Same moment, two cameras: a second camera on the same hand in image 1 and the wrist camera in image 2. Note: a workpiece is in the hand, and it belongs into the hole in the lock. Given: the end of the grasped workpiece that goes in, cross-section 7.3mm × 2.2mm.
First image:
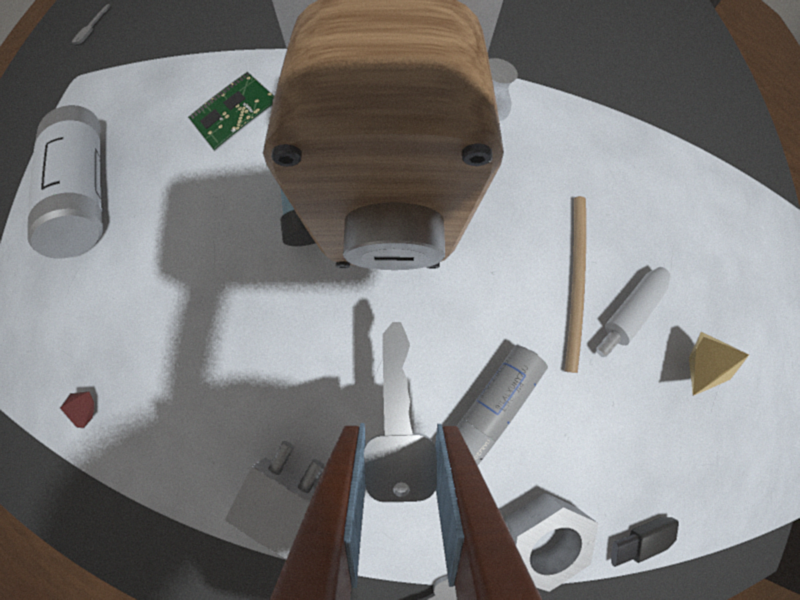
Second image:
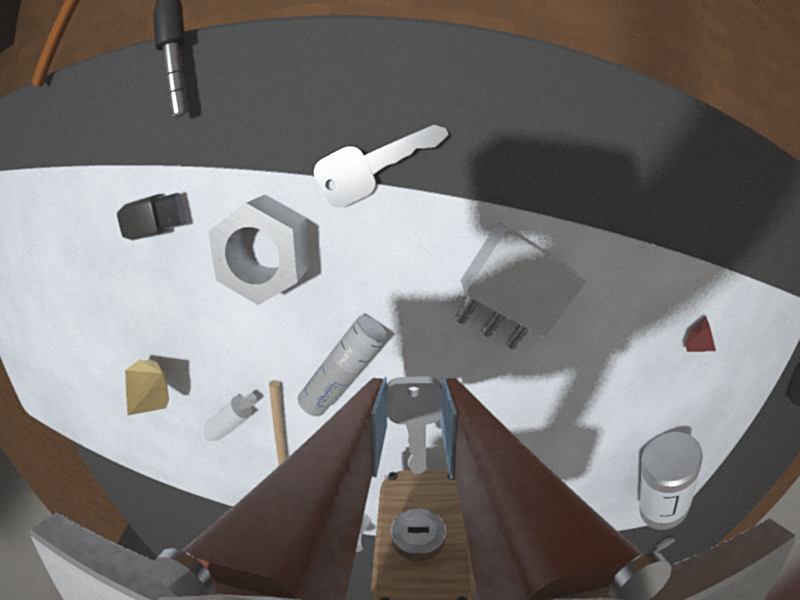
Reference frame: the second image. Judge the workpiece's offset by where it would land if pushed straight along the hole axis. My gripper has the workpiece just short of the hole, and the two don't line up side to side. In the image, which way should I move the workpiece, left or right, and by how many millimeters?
Right, 0.7 mm

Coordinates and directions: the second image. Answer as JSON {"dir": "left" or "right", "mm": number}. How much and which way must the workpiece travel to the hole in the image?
{"dir": "right", "mm": 0.7}

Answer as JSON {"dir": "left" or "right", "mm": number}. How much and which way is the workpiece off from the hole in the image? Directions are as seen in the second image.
{"dir": "left", "mm": 0.7}

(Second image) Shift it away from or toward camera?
Toward

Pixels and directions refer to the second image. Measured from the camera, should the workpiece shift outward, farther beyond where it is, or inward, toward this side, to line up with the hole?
Inward
